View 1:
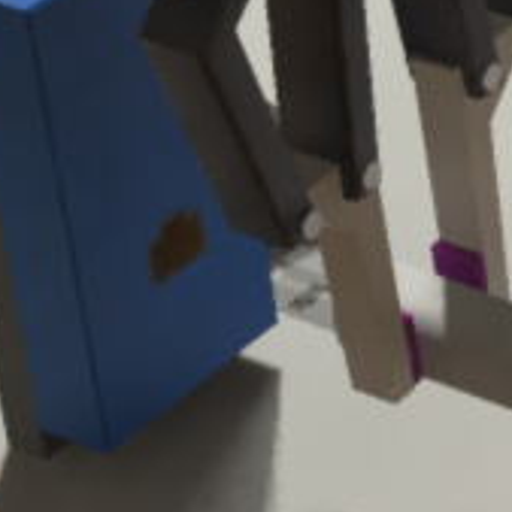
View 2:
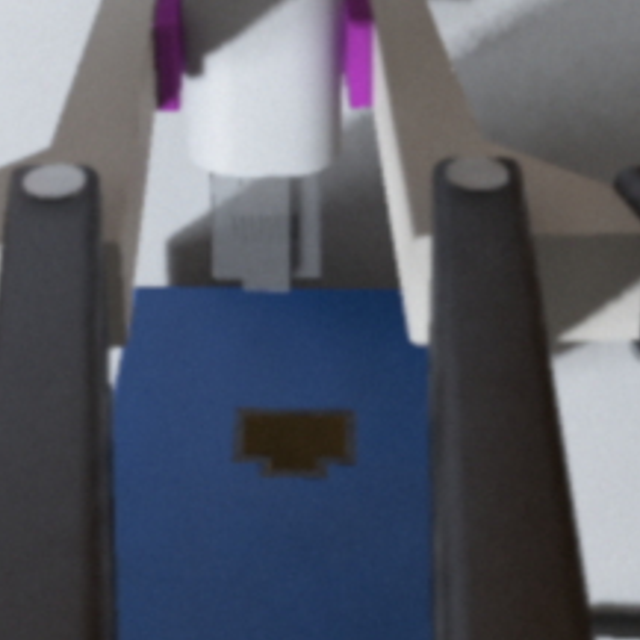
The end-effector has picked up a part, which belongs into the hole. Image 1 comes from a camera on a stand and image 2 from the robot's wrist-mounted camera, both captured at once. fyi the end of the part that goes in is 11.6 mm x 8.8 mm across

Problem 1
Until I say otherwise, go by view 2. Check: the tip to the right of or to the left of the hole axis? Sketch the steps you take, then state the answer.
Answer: Tip at (266, 261), hole at (293, 435)
Gap along the axis ≈ 24.4 mm
Pushed straight in, it lands at (268, 435)
Its miss has a component of 25.0 px left
Scale that way ≈ 8.49 px/mm
Offset = 25.0 / 8.49 = 2.9 mm
So: Left

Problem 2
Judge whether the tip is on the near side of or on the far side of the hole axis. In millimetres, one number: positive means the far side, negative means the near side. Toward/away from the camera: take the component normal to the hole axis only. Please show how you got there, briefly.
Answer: View 2: tip at (266, 261), hole at (293, 435)
View 1: tip at (295, 278), hole at (176, 248)
Let g be the gap along the axis, d the offset away from view 2's camera, and s the offset to the right in view 2
s ≈ -2.9 mm
In view 2 it looks 18.4 mm out along the axis: 0.75 g + 0.66 d + 0.01 s = 18.4
In view 1 it looks -2.0 mm across the axis (down is positive): 0.71 d + 0.7 s = -2.0
Solving: g = 24.5 mm, d = 0.0 mm
So: 0.0
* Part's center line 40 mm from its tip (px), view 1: (479, 344)
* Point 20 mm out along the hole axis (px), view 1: (264, 279)
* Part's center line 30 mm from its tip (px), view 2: (262, 18)
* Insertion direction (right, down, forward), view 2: [0.02, 0.92, 0.39]
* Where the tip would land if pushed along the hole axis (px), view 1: (187, 239)
